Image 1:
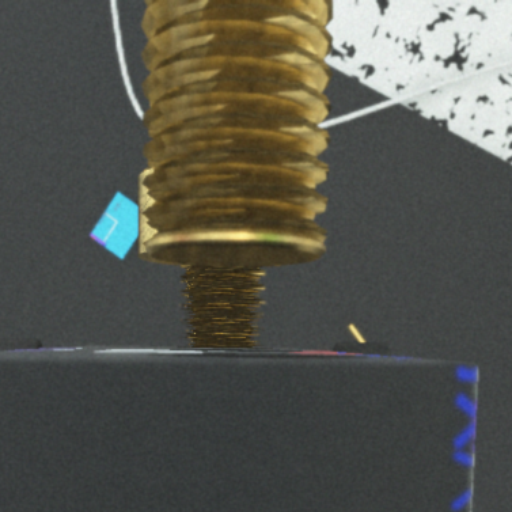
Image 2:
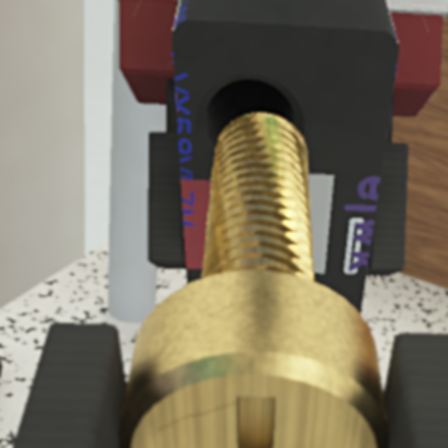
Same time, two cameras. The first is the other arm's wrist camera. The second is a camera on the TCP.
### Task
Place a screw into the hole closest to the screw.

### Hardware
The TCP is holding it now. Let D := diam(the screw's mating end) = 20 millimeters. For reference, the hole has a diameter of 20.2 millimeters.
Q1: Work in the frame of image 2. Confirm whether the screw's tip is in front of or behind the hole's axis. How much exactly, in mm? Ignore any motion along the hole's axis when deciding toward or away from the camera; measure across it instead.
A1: 0.5 mm behind
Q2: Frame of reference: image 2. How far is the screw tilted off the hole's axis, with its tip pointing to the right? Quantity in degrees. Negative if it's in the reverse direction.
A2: 0
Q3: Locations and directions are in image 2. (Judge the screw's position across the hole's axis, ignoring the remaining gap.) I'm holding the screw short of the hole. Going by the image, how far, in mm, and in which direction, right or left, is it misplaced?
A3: 2.5 mm, right
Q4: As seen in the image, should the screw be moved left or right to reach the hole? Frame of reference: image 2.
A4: Left
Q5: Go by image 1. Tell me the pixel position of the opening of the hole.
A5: x=257, y=355
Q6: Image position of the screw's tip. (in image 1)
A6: x=235, y=257
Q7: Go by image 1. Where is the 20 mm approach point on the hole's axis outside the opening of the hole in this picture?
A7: x=260, y=165
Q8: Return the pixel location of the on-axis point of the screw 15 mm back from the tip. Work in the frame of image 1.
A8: x=236, y=112
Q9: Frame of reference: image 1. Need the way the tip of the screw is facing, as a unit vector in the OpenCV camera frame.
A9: [-0.01, 0.99, 0.10]
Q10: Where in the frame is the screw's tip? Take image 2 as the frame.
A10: x=261, y=154
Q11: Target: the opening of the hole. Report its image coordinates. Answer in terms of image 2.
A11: x=250, y=127
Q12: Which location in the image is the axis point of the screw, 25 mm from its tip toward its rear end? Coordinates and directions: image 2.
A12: x=259, y=219
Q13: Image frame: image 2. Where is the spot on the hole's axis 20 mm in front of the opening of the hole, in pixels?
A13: x=248, y=174
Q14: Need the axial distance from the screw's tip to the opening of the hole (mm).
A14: 10.5
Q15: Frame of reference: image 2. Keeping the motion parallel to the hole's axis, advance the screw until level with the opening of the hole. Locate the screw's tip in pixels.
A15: x=261, y=130
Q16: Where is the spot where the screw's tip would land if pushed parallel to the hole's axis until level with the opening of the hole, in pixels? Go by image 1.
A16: x=233, y=355
